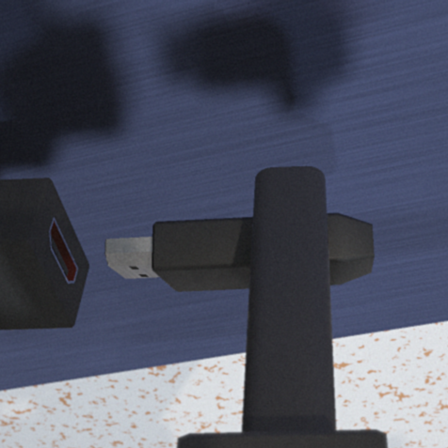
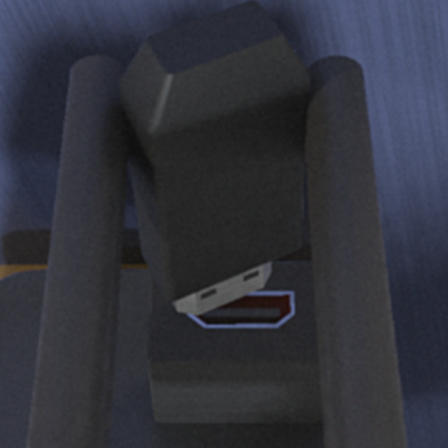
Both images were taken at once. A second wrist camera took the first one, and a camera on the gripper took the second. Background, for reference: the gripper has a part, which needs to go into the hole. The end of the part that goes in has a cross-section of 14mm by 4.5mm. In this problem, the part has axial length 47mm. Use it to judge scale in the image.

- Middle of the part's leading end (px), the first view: (116, 261)
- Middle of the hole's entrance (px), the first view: (62, 255)
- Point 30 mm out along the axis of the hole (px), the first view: (216, 249)
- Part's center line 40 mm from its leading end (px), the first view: (331, 251)
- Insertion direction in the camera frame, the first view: [-1.00, 0.04, 0.04]
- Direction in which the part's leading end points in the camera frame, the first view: [-1.00, 0.05, 0.06]
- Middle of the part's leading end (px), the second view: (223, 289)
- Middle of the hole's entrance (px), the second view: (240, 309)
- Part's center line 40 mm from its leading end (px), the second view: (215, 85)
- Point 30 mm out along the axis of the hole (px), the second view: (242, 181)
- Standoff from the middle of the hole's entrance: 11.9 mm
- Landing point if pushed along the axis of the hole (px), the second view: (223, 335)
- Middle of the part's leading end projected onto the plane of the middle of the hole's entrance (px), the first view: (53, 263)
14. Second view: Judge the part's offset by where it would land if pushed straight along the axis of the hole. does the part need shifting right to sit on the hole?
yes
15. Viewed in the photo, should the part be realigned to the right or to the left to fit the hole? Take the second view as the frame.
Right
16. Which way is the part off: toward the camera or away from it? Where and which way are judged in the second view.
Toward the camera, 4.2 mm.
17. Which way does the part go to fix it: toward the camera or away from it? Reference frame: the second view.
Away from the camera, 4.2 mm.
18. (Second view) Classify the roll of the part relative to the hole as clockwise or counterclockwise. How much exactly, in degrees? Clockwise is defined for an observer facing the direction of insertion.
Counterclockwise, 25.5°
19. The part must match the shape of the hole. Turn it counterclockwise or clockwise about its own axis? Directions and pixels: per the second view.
Clockwise
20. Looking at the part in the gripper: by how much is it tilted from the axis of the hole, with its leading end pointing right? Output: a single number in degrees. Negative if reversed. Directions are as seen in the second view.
0.9
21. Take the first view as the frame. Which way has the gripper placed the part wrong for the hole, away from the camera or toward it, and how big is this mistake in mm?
Toward the camera, 4.6 mm.
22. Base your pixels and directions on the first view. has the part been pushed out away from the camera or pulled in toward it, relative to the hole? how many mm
pulled in toward the camera, 4.6 mm
